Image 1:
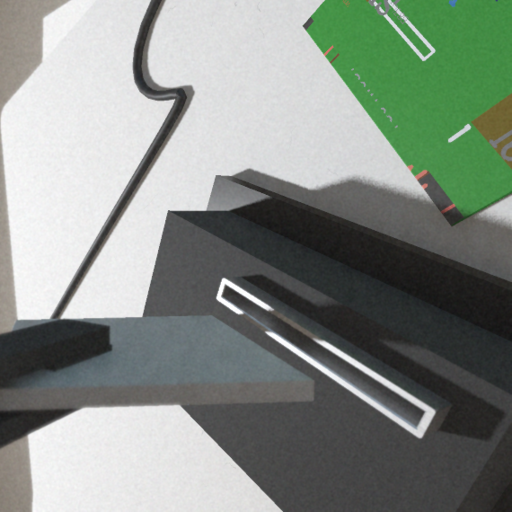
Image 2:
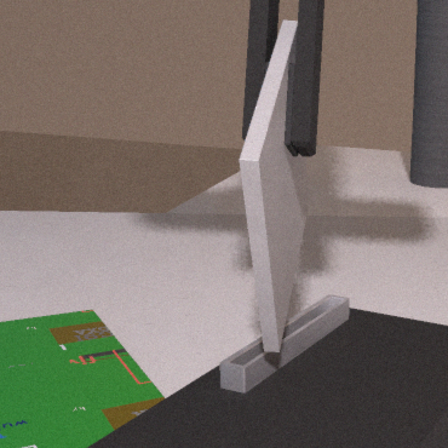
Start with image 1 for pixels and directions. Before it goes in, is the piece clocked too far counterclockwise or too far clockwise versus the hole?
counterclockwise
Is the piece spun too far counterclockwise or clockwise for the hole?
Counterclockwise
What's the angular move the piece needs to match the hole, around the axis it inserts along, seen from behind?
20.2 degrees clockwise
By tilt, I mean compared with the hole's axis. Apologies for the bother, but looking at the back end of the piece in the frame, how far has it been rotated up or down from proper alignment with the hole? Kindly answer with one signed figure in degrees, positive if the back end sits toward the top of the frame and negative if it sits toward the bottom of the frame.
+9.8°
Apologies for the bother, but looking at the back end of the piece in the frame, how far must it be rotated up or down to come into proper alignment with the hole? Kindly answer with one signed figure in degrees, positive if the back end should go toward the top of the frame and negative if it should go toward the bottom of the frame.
-9.8°
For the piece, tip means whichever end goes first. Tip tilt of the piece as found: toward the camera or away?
As found, the tip is tilted 25.5° toward the camera.
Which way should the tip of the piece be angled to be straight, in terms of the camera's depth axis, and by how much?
Away from the camera, 25.5°
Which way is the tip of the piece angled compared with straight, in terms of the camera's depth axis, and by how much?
Toward the camera, 25.5°
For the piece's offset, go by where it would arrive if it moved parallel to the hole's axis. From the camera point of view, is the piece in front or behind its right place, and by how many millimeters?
Behind, 1.8 mm
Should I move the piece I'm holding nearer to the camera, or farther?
I should move it nearer.
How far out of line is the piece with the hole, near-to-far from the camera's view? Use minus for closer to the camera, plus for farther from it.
+1.8 mm
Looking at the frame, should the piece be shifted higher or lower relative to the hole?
Lower
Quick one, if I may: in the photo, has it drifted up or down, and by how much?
Up, 1.6 mm
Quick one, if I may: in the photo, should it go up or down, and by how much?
Down, 1.6 mm
